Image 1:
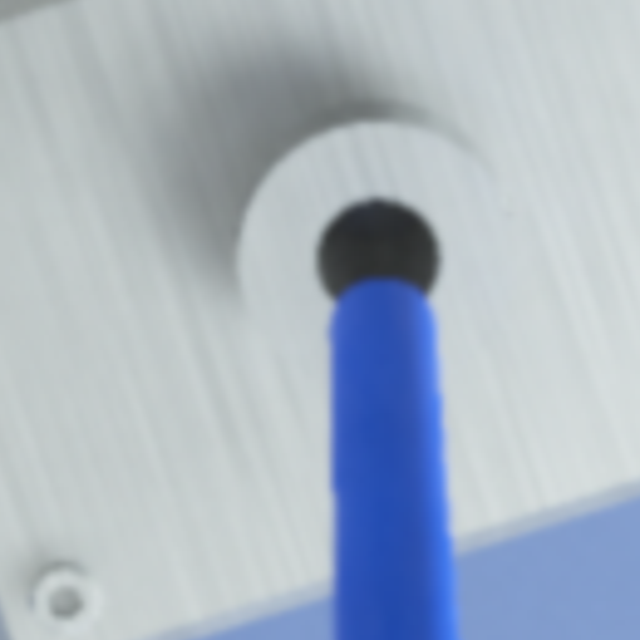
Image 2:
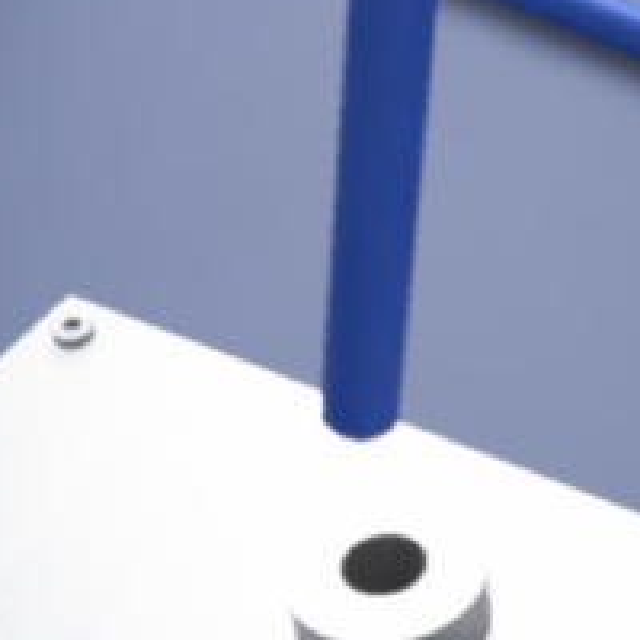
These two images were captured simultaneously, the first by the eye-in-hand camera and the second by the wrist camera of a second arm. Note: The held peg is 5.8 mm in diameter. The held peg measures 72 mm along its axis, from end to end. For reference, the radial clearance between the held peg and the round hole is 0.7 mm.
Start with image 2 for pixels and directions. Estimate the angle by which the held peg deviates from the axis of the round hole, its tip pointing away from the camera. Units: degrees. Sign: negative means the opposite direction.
-7
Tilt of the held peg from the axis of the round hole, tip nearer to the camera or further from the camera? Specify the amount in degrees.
7 degrees nearer
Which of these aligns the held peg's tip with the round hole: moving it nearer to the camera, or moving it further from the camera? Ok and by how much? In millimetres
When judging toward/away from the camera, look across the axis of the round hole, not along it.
0.1 mm further
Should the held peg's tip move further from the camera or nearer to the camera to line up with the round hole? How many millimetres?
0.1 mm further
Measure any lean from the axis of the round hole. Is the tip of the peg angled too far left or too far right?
Too far left
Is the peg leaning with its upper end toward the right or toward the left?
Its upper end is leaning toward the right.
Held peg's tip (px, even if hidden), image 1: (382, 321)
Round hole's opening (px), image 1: (378, 259)
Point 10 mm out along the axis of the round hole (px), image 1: (381, 302)
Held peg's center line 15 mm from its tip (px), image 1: (388, 465)
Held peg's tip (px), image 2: (358, 427)
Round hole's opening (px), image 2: (384, 564)
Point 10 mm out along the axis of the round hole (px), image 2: (367, 471)
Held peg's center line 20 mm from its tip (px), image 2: (378, 181)
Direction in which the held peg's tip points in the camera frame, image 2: [-0.12, 0.79, 0.61]
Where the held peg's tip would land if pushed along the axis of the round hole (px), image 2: (382, 565)
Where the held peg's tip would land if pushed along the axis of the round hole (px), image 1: (377, 257)
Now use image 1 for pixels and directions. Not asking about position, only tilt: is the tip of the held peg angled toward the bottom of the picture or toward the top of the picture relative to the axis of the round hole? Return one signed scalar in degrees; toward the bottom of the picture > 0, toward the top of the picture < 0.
-14
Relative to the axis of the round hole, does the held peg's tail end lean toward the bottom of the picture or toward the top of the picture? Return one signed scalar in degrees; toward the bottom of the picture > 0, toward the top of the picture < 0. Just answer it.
+14
